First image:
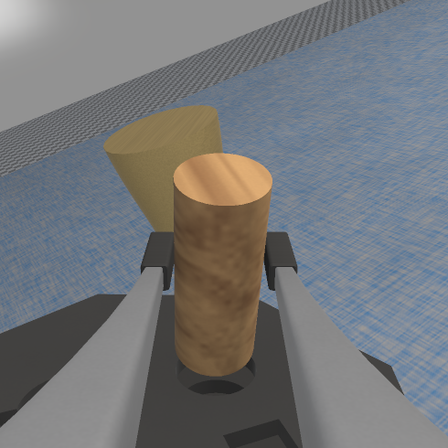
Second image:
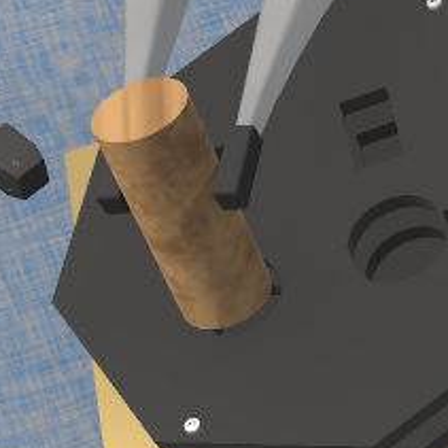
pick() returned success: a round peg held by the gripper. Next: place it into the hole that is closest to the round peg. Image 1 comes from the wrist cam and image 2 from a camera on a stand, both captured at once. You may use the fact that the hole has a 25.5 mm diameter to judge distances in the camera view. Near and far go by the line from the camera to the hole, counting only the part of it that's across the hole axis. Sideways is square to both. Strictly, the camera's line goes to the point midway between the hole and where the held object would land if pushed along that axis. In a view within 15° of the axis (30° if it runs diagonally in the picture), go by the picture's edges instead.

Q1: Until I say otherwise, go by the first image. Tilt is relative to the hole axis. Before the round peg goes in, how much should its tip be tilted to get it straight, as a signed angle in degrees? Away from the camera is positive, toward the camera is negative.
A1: -14.4°

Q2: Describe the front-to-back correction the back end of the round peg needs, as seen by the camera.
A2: Leaning away from the camera

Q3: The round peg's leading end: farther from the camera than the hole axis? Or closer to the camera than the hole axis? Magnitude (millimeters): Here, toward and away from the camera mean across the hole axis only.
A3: 4.3 mm farther

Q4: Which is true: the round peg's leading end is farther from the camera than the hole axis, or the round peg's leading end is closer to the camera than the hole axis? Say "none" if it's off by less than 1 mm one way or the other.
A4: farther

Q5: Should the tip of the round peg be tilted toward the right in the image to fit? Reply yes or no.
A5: yes

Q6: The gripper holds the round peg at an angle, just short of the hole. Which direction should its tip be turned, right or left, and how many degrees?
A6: Right, 2.2 degrees

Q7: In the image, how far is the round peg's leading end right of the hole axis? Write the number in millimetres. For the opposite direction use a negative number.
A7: -0.5
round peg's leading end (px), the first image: (214, 343)
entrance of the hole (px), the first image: (215, 368)
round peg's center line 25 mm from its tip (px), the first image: (217, 285)
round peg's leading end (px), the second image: (227, 296)
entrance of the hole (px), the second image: (237, 294)
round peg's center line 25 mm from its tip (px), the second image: (193, 224)
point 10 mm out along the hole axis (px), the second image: (223, 274)
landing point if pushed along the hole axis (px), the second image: (235, 308)
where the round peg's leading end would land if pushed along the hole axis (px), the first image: (214, 359)
